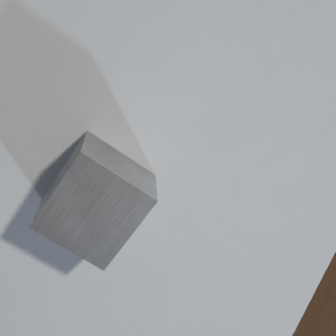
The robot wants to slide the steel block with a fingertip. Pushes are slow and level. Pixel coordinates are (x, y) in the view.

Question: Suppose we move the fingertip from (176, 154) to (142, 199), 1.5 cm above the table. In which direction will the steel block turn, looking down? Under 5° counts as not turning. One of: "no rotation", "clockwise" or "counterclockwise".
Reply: clockwise
